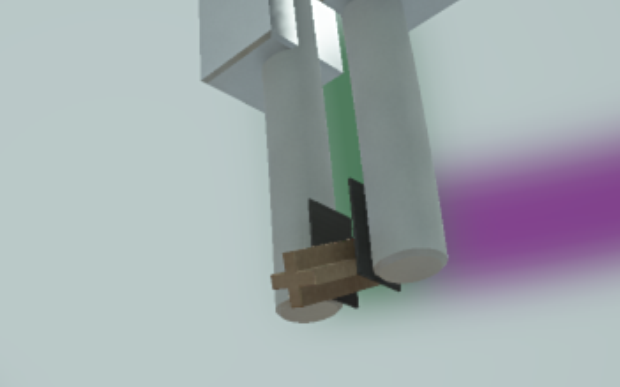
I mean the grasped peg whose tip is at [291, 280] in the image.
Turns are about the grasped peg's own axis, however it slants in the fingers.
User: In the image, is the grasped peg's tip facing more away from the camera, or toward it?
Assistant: Toward
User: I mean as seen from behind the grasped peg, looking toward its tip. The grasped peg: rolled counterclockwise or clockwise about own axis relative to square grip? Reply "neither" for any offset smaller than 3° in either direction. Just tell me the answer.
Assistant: Counterclockwise
